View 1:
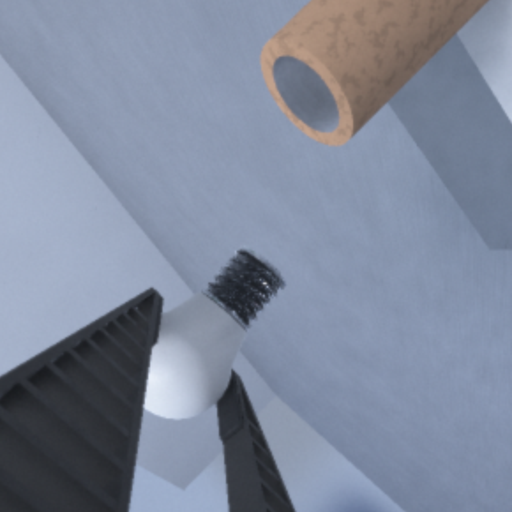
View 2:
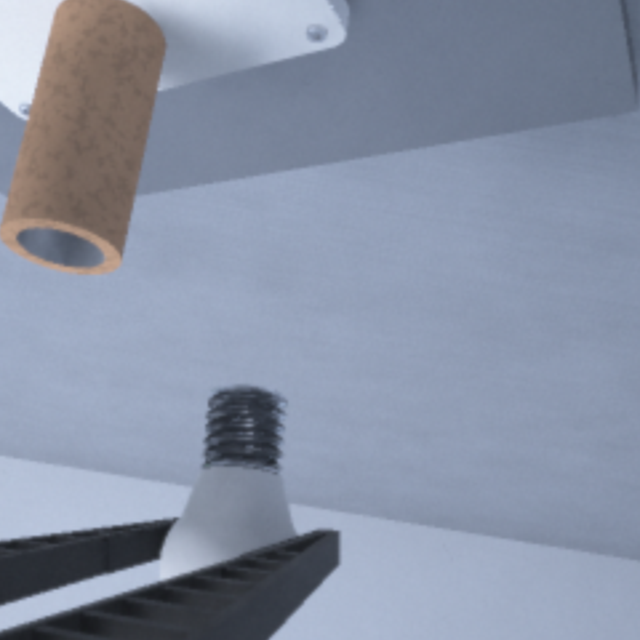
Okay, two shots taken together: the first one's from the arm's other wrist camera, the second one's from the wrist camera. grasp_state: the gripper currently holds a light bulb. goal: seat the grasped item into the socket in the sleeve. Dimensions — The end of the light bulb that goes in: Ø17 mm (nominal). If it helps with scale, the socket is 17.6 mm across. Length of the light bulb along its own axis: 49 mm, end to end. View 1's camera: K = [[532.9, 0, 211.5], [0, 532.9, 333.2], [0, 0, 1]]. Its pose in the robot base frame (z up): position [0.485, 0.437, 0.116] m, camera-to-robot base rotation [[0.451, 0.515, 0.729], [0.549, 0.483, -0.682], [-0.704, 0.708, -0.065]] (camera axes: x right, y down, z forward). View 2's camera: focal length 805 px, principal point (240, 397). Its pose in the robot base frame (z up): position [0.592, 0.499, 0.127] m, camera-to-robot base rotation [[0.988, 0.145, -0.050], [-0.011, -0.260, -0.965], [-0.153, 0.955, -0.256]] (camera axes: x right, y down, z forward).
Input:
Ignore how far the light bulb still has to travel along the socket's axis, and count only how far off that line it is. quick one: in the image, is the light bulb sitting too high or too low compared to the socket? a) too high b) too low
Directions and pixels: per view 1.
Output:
b

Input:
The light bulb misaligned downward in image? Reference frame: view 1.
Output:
Yes

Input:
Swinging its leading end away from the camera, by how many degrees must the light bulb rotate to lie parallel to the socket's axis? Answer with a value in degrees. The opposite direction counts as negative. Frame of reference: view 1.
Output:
1

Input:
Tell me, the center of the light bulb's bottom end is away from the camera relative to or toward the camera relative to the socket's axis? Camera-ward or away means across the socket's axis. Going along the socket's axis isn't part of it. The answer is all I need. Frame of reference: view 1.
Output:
away

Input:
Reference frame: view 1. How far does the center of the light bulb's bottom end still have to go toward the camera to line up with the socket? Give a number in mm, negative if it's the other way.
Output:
38.3

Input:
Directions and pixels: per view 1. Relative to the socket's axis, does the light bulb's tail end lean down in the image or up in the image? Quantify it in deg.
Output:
down, 4 degrees

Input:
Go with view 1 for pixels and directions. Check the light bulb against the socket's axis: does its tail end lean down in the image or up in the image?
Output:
down

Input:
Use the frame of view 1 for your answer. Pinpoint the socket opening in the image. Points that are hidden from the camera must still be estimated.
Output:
(305, 96)

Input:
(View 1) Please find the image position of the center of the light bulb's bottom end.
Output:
(263, 264)

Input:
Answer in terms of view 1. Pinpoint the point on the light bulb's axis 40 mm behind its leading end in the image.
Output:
(166, 378)

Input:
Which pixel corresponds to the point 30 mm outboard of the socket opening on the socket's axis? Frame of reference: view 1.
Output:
(197, 201)

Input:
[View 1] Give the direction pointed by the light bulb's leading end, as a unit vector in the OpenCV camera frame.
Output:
[0.65, -0.76, 0.04]

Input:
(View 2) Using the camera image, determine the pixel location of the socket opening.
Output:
(61, 248)

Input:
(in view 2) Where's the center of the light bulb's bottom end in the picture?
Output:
(248, 395)

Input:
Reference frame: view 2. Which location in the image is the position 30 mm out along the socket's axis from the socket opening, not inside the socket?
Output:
(27, 392)

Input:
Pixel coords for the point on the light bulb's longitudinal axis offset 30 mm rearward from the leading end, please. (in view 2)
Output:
(235, 540)

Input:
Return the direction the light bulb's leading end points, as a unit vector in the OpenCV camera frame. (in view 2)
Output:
[0.09, -0.95, 0.29]

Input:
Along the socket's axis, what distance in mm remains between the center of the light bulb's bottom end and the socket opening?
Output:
20.4 mm

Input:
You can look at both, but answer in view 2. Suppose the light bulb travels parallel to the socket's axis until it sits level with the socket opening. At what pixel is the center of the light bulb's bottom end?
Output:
(262, 305)

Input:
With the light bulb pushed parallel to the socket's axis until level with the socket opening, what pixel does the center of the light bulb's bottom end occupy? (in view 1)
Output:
(316, 212)

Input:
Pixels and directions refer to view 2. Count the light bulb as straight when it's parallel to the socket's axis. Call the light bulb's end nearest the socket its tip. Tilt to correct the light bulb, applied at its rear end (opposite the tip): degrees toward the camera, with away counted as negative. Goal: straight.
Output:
-3°
